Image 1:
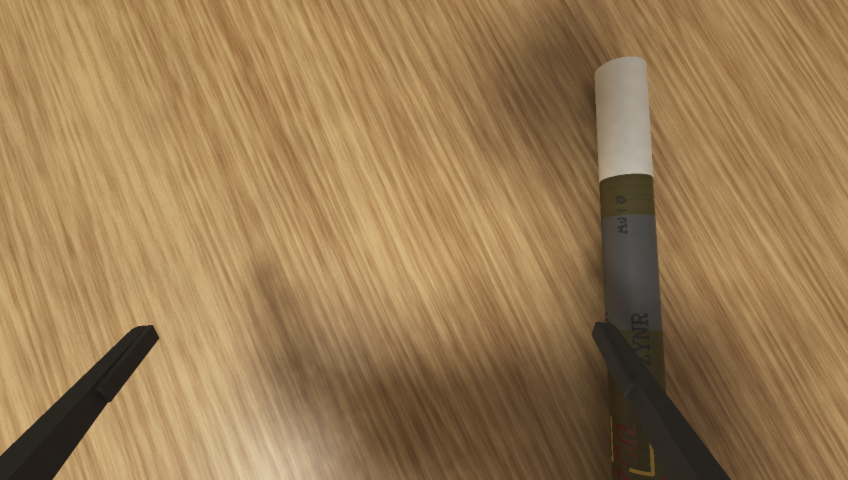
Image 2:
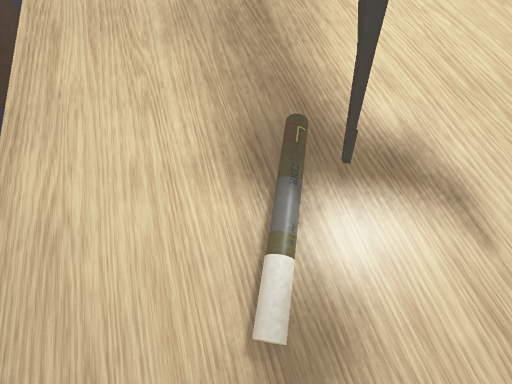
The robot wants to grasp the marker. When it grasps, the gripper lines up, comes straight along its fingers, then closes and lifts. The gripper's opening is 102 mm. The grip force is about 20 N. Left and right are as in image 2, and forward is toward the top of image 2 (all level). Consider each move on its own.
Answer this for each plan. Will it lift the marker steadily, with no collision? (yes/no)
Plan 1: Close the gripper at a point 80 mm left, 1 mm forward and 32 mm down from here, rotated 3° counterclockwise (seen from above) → yes
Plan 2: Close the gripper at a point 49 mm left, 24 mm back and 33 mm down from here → yes
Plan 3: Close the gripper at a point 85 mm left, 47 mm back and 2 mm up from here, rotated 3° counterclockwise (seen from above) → no
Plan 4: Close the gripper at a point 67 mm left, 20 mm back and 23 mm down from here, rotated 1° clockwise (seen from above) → no
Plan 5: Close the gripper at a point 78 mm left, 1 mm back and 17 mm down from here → no
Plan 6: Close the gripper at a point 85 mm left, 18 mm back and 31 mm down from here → yes
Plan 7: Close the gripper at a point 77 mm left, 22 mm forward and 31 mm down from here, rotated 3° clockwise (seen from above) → yes
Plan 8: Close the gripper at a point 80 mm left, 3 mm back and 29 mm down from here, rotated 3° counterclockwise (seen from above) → yes
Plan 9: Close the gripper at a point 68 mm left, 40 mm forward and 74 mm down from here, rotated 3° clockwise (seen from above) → no
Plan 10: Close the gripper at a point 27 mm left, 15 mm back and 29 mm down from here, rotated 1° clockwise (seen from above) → no
